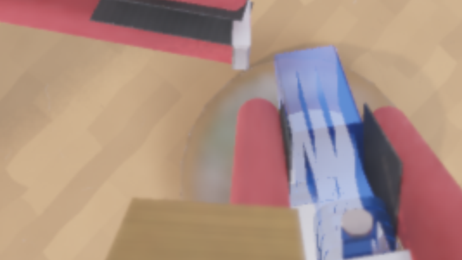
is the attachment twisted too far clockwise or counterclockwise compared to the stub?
counterclockwise
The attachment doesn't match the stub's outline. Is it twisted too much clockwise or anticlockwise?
anticlockwise
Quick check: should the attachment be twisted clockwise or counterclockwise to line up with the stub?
clockwise
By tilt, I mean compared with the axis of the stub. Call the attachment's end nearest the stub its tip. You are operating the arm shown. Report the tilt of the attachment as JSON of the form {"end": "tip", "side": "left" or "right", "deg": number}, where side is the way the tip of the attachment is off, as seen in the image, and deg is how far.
{"end": "tip", "side": "left", "deg": 7}
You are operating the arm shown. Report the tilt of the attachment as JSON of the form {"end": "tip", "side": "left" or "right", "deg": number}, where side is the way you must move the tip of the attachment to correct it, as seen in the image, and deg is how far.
{"end": "tip", "side": "right", "deg": 7}
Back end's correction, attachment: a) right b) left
b
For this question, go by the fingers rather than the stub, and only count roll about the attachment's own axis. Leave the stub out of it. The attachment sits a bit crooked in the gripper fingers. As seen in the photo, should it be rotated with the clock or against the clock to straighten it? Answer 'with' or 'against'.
with
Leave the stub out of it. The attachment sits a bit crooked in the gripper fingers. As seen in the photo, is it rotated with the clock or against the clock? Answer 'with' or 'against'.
against
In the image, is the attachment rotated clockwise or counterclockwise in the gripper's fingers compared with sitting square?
counterclockwise
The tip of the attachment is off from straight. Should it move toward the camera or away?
toward
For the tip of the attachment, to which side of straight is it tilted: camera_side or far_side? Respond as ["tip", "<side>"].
["tip", "far_side"]
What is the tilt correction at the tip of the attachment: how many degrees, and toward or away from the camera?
9° toward the camera
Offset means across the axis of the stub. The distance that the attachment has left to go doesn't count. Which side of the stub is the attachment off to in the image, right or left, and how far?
Right, 15 mm
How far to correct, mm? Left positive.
15 mm
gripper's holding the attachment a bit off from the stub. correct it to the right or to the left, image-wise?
to the left
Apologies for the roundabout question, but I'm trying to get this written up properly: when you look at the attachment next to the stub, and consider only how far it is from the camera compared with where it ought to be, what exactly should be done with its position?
Move it closer to the camera
